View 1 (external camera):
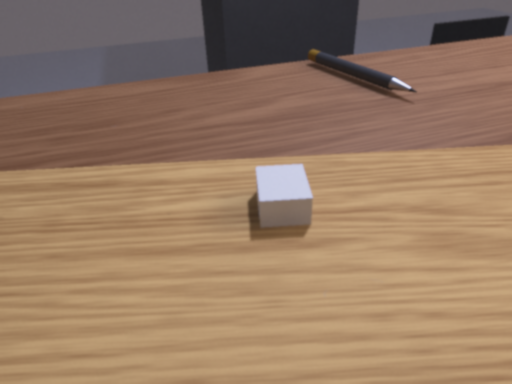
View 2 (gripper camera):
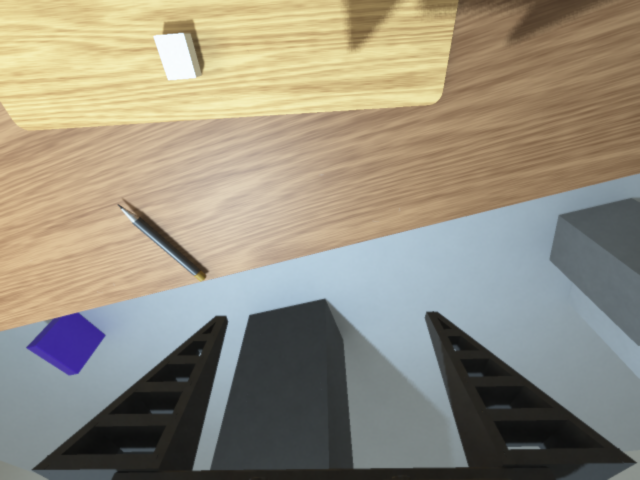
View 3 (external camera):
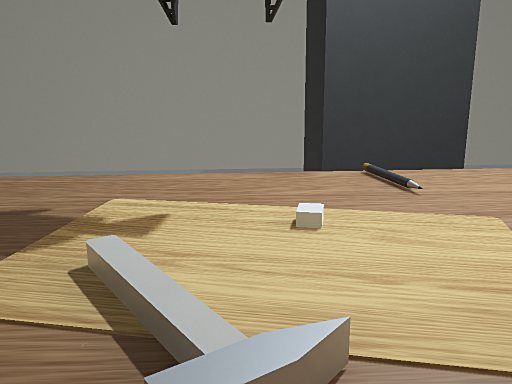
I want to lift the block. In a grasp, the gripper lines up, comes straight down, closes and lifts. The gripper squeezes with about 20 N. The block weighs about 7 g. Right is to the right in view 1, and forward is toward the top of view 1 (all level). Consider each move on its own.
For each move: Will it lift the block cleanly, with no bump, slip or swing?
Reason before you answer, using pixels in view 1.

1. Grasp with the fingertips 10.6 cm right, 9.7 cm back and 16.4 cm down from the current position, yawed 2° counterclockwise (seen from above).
Open fingertips: [173, 200] and [387, 189]
Their height above the table: 0.7 cm
Way in: clear.
The fingers overlap it by 0.6 cm from their tips.
Width at the pads: 2.0 cm
Once gripped, the pads press on it head-on.
Weight: about 7 g
Center of mass: [282, 194], 0.1 cm horizontally from the middle of where it's gripped
The pads can hold that.
Answer: Yes

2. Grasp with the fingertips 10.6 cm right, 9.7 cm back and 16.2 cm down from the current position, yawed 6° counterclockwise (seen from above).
Open fingertips: [173, 201] and [386, 181]
Their height above the table: 0.9 cm
Way in: clear.
The fingers overlap it by 0.4 cm from their tips.
Width at the pads: 2.1 cm
Once gripped, the pads press on it head-on.
Weight: about 7 g
Center of mass: [282, 194], 0.1 cm horizontally from the middle of where it's gripped
The pads can hold that.
Answer: Yes
